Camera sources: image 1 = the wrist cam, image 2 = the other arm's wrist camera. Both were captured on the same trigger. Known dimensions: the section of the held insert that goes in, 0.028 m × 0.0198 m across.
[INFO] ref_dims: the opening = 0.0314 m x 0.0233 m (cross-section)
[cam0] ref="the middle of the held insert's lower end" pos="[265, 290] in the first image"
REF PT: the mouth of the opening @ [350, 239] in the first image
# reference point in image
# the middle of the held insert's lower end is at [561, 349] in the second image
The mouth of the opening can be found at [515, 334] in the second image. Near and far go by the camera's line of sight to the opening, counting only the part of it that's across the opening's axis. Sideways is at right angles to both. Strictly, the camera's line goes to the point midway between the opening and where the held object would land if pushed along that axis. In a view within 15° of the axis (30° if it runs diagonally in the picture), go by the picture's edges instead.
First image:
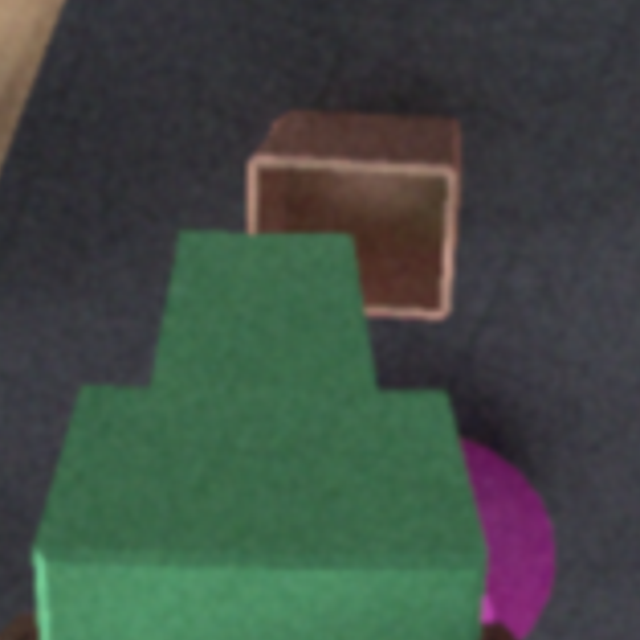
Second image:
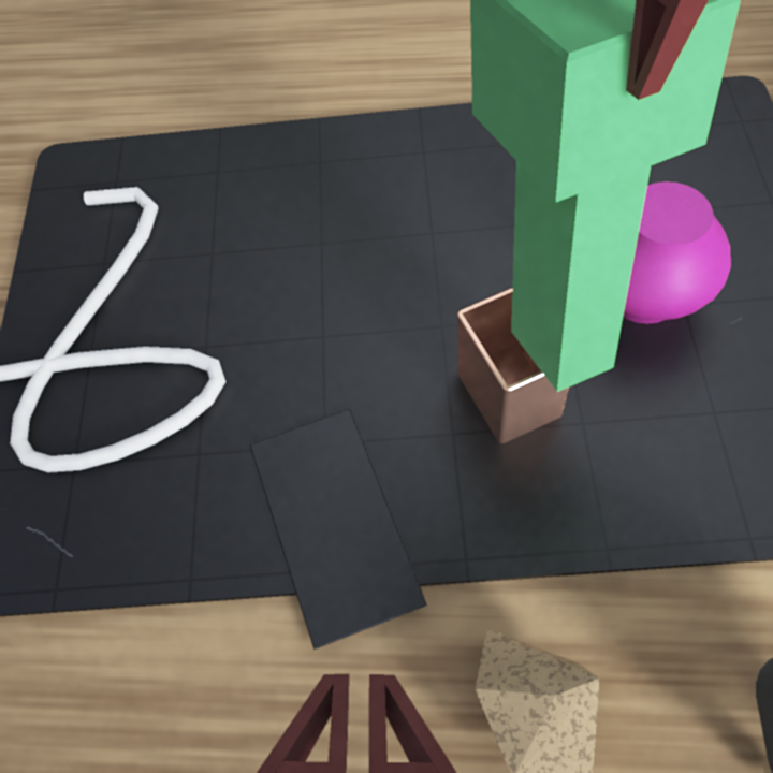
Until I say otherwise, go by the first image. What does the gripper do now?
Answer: Tilt the held insert's tail end 9° left, pivoting on its tip. Shift the held insert 9.6 mm right and 12.6 mm towards the camera. Then guide it straight in.
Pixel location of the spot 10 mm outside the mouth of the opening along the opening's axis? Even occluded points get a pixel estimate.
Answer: [344, 256]
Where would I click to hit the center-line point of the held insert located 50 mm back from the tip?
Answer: [263, 424]
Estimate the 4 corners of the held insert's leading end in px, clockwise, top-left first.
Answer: [180, 231], [351, 234], [347, 347], [180, 344]
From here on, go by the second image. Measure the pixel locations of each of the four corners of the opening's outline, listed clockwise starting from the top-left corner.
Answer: [461, 313], [522, 286], [572, 357], [507, 386]
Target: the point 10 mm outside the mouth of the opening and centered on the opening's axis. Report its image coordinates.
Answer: [517, 317]
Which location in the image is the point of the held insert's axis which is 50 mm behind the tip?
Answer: [573, 228]
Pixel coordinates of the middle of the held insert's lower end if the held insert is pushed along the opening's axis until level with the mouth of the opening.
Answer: [559, 355]
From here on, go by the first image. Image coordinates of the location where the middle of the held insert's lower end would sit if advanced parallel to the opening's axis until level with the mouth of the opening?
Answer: [268, 283]
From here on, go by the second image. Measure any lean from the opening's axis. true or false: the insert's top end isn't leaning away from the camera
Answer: false
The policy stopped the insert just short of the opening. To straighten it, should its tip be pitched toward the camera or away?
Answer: Its tip should be pitched away from the camera.
